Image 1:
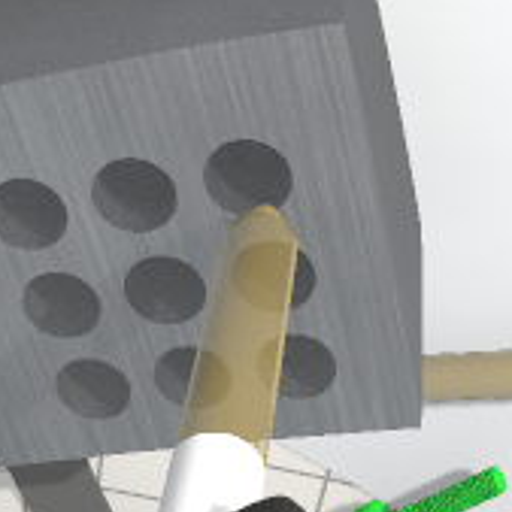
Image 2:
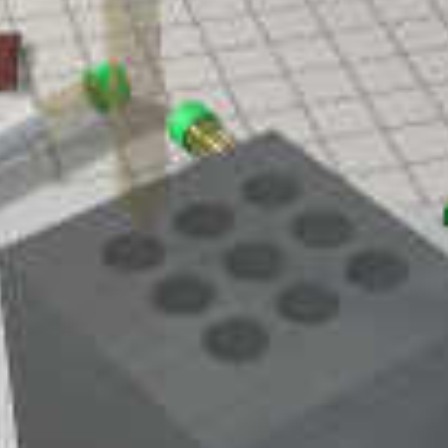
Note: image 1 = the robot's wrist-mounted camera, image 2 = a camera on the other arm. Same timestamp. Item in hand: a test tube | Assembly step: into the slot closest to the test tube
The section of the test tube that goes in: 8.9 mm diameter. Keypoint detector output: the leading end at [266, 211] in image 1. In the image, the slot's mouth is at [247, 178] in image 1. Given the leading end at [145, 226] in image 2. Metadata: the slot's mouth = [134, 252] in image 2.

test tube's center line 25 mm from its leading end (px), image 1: [245, 323]
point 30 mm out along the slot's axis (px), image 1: [219, 309]
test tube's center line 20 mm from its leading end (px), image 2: [139, 131]
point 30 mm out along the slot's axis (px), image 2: [125, 108]
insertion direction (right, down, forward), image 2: [0.02, 0.86, 0.51]
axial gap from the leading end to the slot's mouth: 2.8 mm
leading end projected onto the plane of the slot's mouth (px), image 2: [146, 239]
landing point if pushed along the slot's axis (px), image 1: [268, 201]
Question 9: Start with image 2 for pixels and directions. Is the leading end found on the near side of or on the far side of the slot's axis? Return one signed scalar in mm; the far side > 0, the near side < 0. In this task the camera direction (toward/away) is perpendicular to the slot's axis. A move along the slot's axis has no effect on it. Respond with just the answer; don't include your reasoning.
+3.4
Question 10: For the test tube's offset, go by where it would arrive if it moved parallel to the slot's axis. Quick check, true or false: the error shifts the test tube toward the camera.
False
